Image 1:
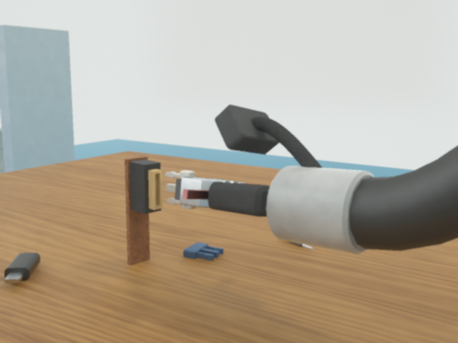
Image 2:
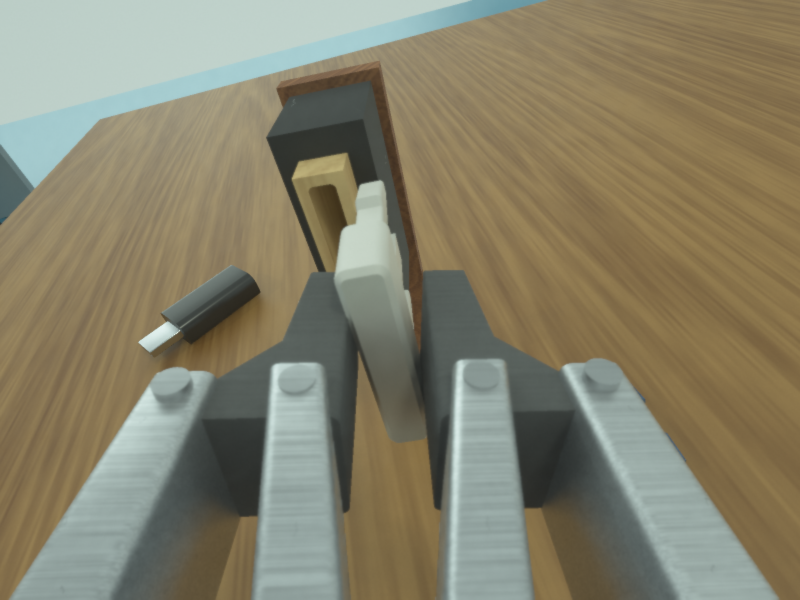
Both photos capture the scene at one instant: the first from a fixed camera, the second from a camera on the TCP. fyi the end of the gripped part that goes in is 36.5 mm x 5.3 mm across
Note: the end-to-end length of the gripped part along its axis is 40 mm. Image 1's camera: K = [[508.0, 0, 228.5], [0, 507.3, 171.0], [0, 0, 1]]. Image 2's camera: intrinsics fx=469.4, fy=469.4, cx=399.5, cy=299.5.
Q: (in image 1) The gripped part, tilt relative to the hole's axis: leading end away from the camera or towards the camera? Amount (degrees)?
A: towards, 2 degrees
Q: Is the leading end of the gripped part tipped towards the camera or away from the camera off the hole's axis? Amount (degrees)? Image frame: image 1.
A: towards, 2 degrees
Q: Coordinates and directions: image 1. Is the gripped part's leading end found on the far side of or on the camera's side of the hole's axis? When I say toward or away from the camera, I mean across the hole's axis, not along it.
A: far side
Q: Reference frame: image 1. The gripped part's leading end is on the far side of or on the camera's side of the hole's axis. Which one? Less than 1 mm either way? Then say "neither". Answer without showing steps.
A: far side
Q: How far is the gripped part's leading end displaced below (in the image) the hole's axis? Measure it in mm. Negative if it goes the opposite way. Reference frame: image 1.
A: -5.7
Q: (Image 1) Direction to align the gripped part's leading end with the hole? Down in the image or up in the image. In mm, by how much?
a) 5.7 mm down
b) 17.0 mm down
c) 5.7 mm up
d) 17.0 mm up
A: a
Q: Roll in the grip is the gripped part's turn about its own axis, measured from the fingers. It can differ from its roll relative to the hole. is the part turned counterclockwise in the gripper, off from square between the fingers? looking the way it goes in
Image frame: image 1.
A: yes
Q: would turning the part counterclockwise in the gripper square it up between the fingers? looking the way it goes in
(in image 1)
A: no
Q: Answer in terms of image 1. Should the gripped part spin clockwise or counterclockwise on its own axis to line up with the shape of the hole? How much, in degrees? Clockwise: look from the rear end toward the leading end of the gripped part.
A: 0 degrees
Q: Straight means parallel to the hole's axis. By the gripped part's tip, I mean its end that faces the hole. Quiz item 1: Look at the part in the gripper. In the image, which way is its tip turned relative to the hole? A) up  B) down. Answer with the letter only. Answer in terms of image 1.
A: B
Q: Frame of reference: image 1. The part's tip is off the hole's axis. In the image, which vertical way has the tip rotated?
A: Down
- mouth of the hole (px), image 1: (157, 190)
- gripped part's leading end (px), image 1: (167, 187)
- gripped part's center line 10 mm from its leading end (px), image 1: (173, 187)
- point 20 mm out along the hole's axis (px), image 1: (169, 193)
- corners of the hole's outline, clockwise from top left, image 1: (155, 173), (159, 172), (160, 206), (155, 207)
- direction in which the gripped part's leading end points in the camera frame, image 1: [-0.76, -0.07, 0.65]
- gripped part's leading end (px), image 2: (387, 247)
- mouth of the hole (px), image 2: (343, 254)
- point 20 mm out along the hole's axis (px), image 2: (334, 310)
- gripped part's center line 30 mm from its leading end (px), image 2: (388, 332)
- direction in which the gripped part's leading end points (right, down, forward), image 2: [-0.03, -0.60, 0.80]
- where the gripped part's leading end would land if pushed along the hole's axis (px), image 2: (387, 241)
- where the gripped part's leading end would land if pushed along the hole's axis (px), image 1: (166, 186)
